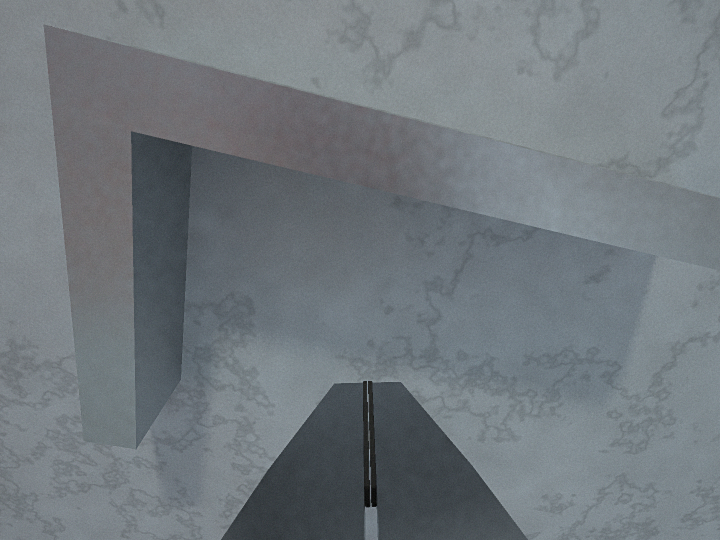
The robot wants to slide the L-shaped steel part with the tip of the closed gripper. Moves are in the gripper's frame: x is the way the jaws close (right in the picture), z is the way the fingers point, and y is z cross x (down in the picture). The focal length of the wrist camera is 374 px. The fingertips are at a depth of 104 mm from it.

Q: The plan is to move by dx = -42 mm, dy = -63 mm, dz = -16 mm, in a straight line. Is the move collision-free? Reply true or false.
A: true
